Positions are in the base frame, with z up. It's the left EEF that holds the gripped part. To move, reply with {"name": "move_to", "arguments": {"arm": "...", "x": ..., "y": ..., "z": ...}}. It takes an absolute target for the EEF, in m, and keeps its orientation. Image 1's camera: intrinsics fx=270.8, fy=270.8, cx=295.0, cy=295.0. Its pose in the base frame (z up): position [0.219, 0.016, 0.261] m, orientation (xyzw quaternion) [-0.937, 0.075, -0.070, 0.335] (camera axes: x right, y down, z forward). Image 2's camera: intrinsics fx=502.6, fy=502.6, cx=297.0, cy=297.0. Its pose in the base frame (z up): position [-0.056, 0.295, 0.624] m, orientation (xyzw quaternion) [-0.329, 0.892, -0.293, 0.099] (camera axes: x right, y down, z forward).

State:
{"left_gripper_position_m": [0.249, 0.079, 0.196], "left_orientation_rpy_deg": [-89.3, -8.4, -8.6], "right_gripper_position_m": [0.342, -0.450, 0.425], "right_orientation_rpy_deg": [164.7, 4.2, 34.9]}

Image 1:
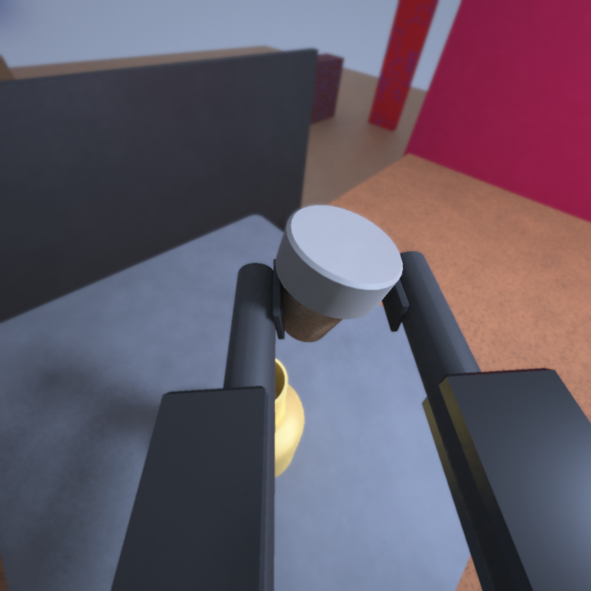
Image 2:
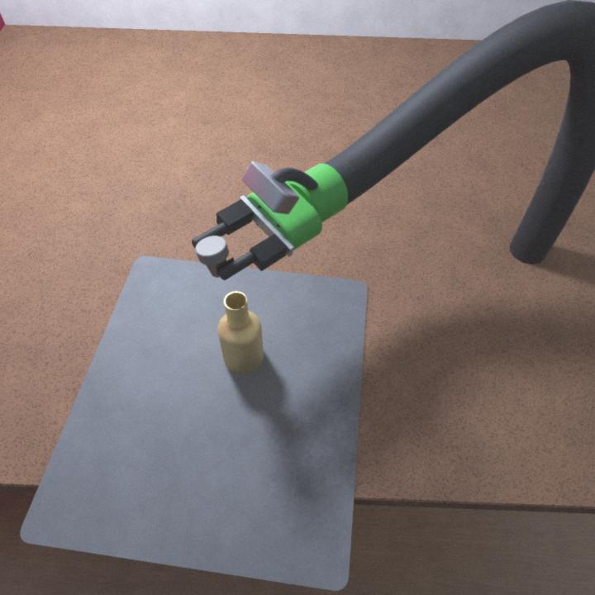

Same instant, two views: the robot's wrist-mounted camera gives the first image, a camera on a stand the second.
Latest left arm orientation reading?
[-89.3, -8.4, -8.6]
